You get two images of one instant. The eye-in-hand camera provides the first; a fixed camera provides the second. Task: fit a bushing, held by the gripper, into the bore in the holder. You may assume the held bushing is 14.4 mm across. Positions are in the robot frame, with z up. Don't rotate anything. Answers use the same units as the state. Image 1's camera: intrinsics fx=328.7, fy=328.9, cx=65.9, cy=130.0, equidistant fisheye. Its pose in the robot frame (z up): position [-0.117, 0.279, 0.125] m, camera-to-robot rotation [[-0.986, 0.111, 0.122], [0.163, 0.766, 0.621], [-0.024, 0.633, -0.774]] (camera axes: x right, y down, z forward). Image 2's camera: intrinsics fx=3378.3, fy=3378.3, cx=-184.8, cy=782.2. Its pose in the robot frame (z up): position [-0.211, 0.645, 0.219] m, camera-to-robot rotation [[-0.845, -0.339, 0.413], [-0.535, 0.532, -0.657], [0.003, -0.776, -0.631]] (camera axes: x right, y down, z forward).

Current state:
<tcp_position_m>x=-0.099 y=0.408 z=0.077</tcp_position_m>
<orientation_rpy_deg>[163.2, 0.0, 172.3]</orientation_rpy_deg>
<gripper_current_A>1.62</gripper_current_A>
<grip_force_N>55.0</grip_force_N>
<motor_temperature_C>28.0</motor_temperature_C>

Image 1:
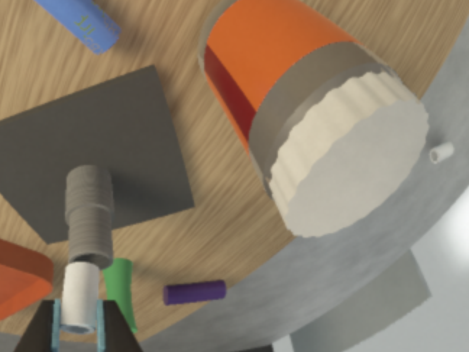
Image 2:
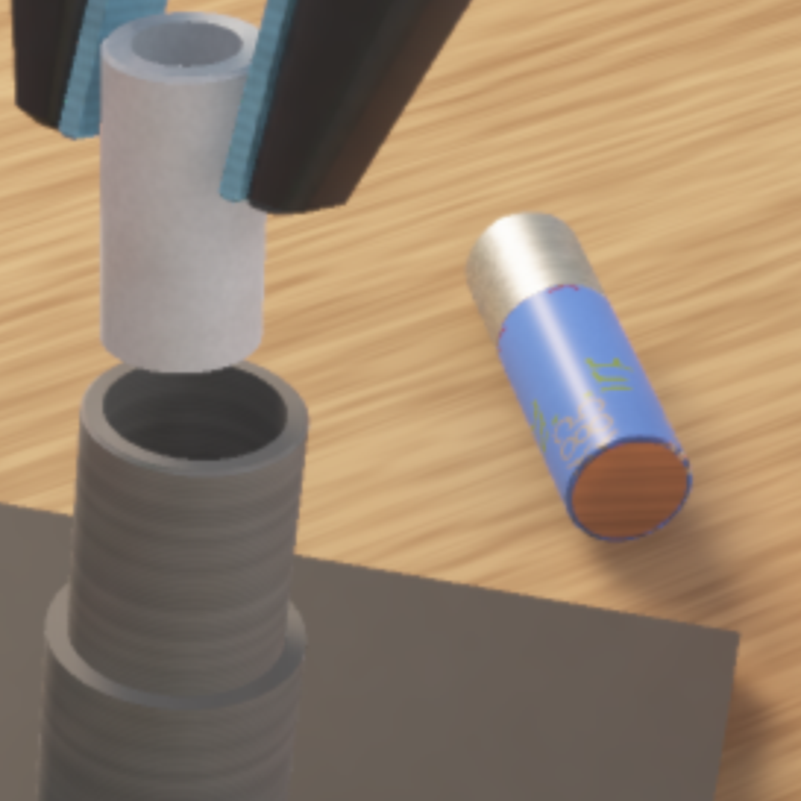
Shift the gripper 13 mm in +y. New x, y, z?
x=-0.099 y=0.421 z=0.077
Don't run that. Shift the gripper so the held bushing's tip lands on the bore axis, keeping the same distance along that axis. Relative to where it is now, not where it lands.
x=-0.003 y=0.003 z=0.000
